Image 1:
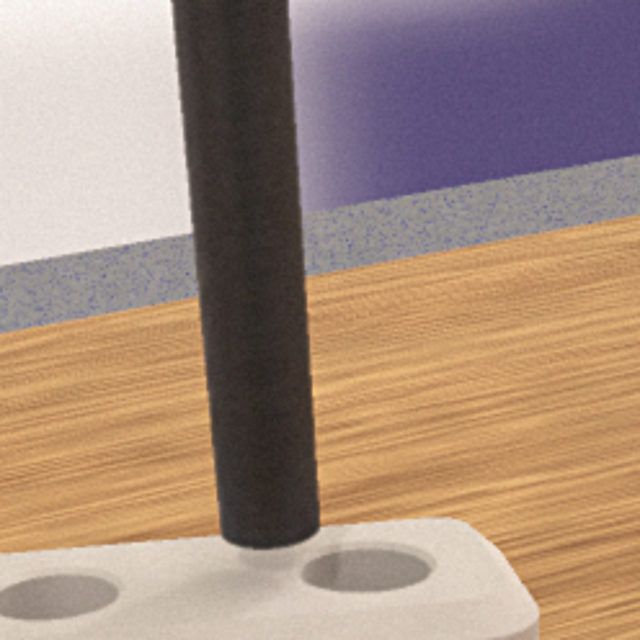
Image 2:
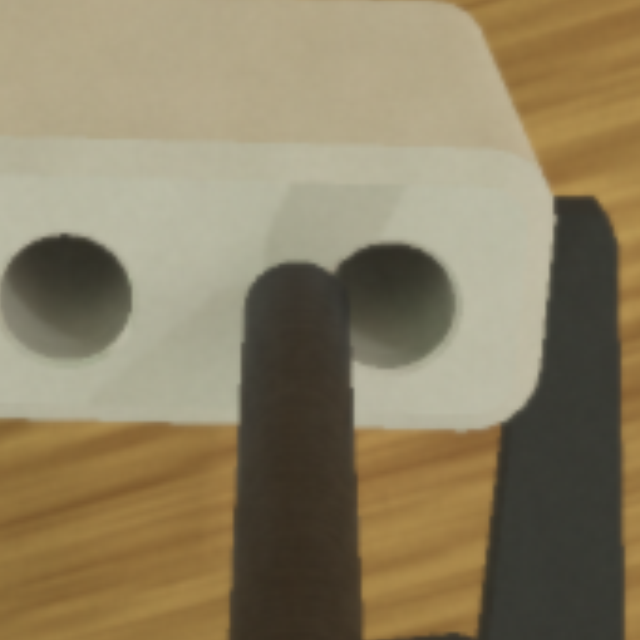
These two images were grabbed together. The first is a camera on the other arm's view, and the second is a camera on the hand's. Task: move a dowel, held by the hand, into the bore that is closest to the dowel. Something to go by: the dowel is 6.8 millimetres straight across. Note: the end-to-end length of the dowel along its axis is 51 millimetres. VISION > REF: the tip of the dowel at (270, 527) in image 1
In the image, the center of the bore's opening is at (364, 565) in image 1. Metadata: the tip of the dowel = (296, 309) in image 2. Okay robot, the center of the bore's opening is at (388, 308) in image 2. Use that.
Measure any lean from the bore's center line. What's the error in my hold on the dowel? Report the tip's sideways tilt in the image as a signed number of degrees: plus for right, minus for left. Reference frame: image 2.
3°

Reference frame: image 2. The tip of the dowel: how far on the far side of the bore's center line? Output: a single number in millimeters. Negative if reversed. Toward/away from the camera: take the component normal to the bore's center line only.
-2.1

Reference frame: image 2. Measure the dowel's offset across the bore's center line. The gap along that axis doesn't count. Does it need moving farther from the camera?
Yes.

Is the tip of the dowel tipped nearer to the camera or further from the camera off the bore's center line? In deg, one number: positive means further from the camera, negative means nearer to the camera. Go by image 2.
-4

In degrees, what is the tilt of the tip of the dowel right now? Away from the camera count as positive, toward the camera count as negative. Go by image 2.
-4°

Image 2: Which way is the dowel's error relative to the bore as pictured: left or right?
Left

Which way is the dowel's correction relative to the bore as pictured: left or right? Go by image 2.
Right
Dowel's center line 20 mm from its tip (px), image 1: (247, 237)
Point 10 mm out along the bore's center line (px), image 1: (361, 424)
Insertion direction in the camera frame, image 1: [0.08, 0.92, 0.39]
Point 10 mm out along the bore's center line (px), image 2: (400, 365)
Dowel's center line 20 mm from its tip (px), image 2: (296, 457)
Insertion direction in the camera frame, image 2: [0.02, -0.43, 0.90]
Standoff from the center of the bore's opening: 3.0 mm
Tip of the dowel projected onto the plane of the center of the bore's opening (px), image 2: (294, 293)
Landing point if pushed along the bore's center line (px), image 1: (272, 569)
